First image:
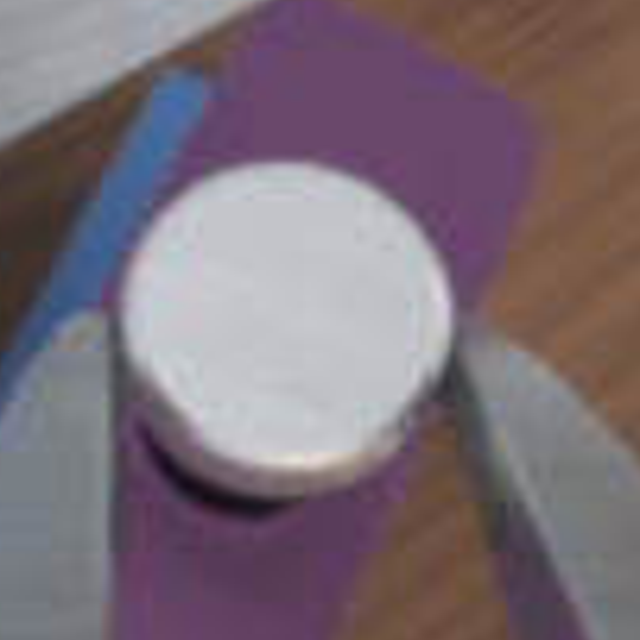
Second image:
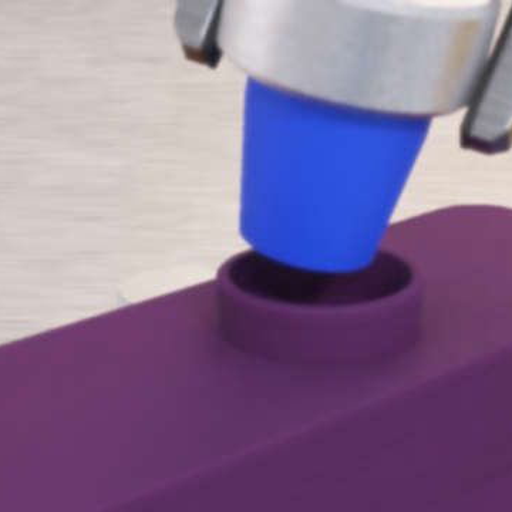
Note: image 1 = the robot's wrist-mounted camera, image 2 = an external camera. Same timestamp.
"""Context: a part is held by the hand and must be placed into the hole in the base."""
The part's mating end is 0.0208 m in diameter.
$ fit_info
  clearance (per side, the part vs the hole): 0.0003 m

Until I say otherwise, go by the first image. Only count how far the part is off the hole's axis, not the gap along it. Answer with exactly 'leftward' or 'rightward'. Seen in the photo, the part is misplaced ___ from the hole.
rightward

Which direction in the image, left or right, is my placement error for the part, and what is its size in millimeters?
Right, 2 mm

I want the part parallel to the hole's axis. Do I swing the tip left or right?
left

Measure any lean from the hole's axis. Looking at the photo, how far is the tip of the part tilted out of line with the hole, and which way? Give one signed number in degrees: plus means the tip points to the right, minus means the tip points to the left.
12°

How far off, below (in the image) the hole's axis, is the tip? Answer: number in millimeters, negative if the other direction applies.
0
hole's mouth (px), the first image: [238, 421]
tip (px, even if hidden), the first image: [262, 409]
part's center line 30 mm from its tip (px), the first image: [286, 315]
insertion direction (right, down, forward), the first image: [-0.20, 0.33, 0.92]
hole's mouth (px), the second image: [320, 272]
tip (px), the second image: [306, 241]
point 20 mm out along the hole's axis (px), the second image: [323, 101]
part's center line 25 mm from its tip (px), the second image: [355, 29]
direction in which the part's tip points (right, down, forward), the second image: [-0.19, 0.86, 0.47]
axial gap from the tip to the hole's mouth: 4 mm
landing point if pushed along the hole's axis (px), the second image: [305, 271]
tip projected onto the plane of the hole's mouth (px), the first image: [252, 419]
